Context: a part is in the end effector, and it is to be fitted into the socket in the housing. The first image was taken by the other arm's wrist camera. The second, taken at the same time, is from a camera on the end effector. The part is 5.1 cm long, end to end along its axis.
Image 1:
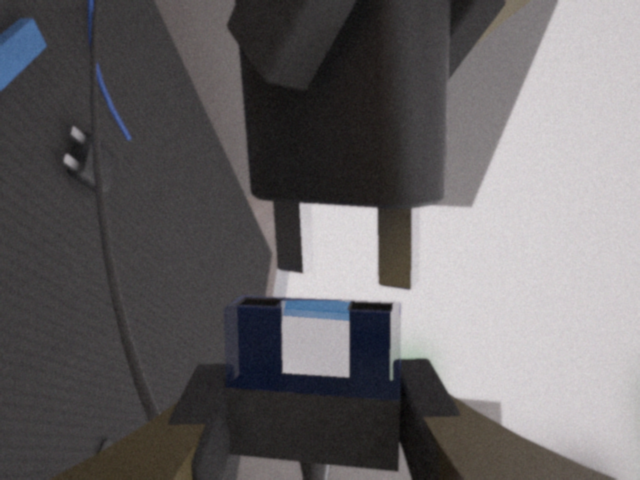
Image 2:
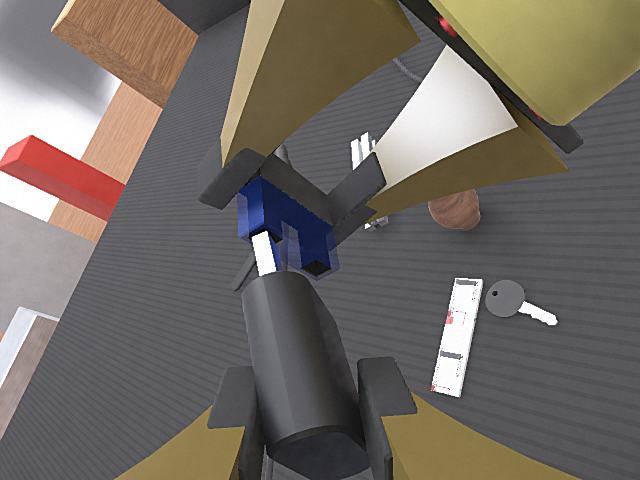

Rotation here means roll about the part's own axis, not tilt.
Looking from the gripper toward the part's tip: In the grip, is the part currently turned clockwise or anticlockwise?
anticlockwise
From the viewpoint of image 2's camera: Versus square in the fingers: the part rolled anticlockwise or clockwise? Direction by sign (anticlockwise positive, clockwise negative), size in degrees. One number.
17.7
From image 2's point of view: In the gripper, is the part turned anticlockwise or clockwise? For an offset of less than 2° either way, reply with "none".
anticlockwise
